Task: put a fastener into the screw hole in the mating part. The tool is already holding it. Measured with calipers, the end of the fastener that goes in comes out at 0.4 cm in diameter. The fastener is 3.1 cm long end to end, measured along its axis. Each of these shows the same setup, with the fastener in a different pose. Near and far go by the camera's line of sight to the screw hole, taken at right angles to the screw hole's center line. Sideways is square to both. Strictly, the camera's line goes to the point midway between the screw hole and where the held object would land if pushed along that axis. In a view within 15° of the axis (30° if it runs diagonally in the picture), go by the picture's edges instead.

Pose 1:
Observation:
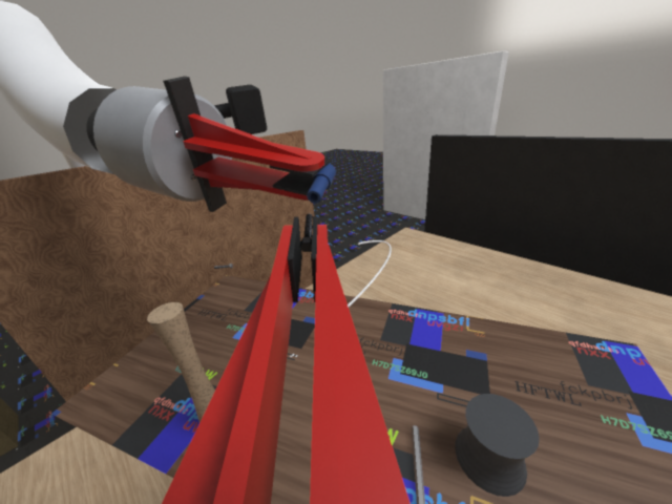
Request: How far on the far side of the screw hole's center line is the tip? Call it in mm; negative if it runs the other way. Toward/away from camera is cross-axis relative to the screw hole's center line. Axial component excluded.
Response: 2.6
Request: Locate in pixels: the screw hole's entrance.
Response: (313, 197)
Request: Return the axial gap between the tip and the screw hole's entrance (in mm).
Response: 15.2 mm

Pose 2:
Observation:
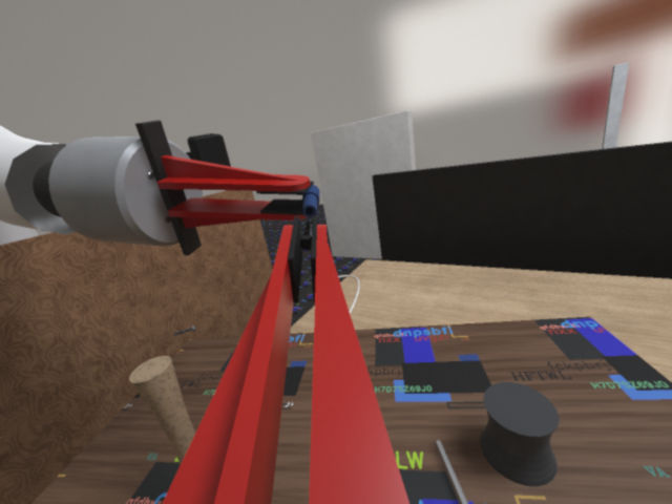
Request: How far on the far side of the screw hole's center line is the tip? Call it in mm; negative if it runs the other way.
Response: 1.1
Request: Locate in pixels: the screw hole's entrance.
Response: (309, 211)
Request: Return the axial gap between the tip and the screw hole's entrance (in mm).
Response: 15.2 mm

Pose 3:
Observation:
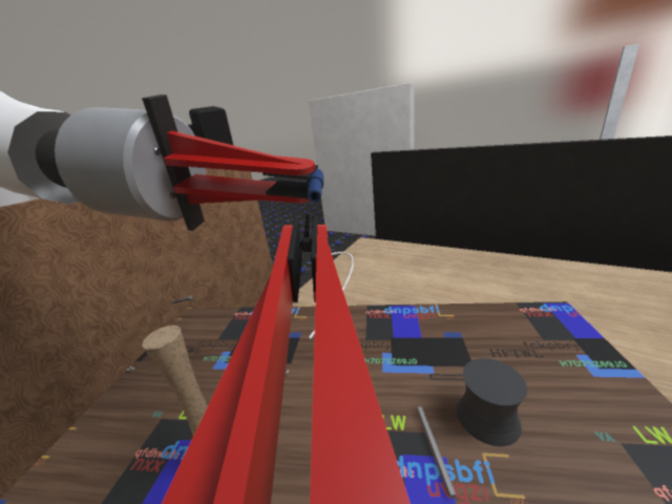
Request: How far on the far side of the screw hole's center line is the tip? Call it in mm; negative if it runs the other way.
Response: -0.2
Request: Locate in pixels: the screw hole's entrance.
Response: (314, 196)
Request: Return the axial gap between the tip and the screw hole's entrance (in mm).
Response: 27.6 mm
